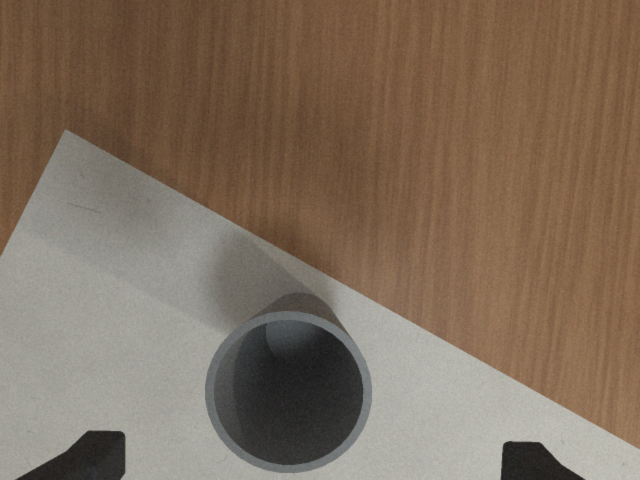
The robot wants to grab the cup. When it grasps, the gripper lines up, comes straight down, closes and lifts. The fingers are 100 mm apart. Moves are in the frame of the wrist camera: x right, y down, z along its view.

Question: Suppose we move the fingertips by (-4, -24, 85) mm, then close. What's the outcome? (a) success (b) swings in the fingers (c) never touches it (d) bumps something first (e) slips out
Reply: a

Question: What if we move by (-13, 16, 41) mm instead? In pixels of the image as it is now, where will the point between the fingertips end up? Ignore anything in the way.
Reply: (279, 442)

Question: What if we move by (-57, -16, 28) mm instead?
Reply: (143, 365)
